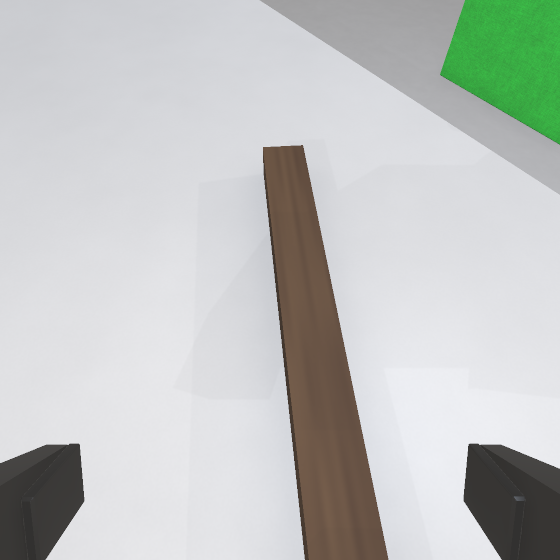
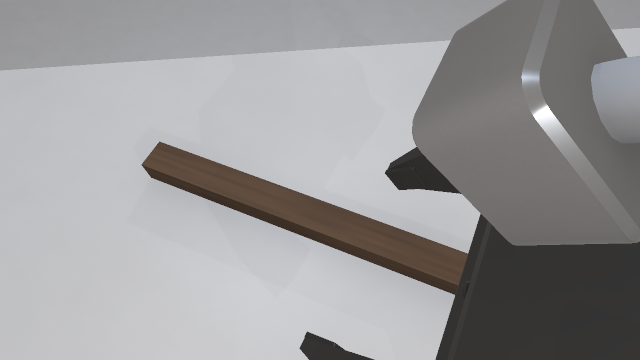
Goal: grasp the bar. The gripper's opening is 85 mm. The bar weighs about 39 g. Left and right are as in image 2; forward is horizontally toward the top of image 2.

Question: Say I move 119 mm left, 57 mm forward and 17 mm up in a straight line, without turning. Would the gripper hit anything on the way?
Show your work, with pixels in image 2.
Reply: Path of the gripper's tip: (358, 251) to (121, 129)
Height above the table: 26 mm to 42 mm
Nothing is in the way.
Answer: No
